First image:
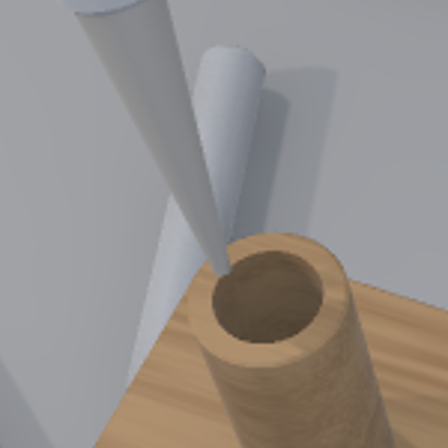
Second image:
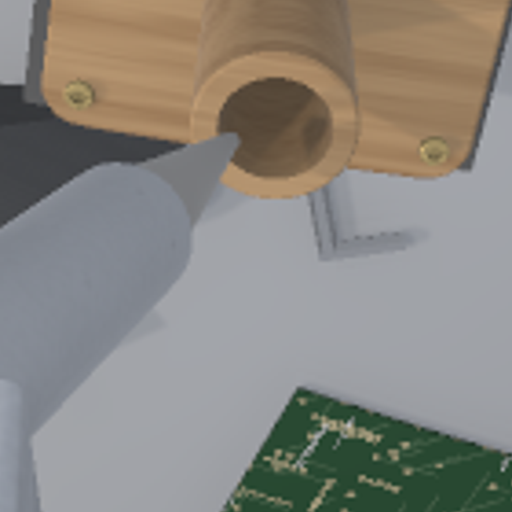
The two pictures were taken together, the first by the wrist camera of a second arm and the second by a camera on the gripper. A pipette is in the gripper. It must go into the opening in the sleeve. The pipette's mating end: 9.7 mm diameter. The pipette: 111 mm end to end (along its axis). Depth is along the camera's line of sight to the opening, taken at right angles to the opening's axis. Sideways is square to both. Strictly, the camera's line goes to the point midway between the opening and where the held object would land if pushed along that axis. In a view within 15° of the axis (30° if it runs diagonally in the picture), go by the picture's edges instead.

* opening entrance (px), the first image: (267, 296)
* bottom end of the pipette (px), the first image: (223, 271)
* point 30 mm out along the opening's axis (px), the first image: (210, 133)
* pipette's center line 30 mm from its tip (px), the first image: (134, 39)
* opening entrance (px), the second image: (275, 129)
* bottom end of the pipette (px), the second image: (230, 140)
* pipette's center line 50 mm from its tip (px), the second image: (67, 280)
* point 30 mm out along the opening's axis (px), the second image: (274, 294)
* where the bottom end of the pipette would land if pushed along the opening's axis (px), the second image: (231, 125)
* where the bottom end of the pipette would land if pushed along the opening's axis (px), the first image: (229, 287)

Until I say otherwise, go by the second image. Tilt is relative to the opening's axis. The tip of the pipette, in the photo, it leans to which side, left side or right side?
right

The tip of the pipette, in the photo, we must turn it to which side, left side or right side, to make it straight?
left

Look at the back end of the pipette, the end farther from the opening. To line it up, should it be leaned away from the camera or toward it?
Away

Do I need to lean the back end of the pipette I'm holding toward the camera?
No.

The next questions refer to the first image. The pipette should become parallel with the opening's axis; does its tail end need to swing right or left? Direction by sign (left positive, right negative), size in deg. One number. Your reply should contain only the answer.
-1

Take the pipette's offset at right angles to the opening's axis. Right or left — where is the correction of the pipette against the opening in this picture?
Right

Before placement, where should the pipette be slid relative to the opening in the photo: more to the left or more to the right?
It should be slid more to the right.
